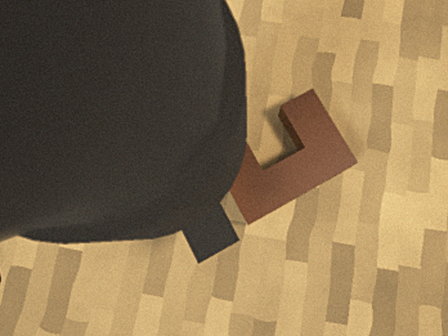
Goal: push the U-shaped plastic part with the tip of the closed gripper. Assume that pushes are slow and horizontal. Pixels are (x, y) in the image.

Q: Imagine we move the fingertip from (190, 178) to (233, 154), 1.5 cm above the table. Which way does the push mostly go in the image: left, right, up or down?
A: right

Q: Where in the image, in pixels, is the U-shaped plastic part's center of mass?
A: (282, 162)

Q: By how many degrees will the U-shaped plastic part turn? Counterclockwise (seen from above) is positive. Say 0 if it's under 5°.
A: -10
